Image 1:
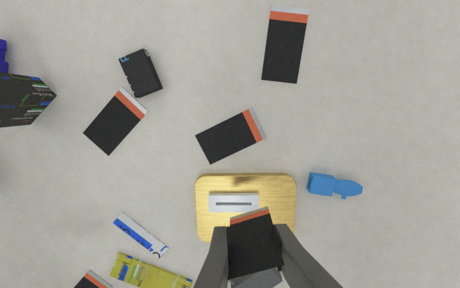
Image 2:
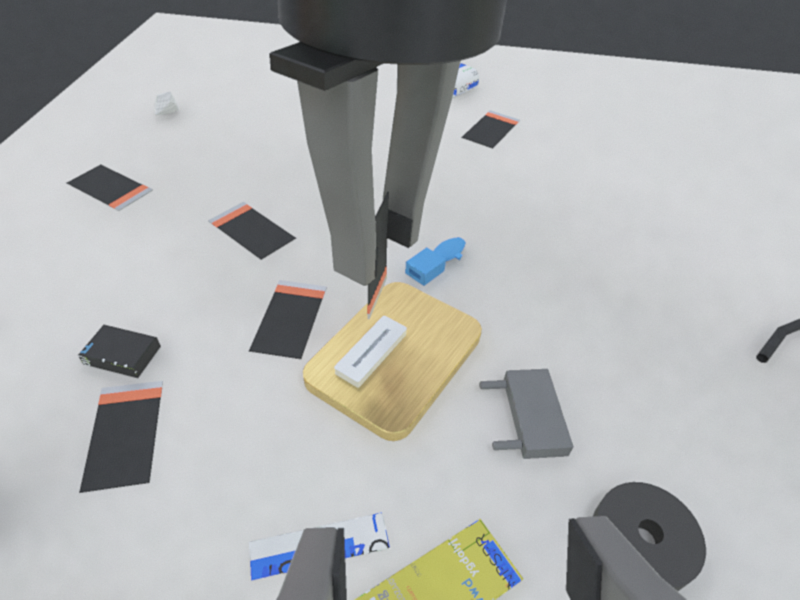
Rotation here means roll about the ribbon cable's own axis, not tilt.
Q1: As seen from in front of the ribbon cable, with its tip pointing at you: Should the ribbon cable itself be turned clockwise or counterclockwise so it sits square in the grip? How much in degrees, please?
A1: Counterclockwise, 19 degrees
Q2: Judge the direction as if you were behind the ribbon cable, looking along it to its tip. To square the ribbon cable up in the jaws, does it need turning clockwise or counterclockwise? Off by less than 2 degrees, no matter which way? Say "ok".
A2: Clockwise
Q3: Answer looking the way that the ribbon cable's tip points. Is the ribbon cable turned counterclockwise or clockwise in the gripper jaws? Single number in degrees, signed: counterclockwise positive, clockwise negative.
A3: +19
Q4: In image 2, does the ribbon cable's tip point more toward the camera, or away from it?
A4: Away
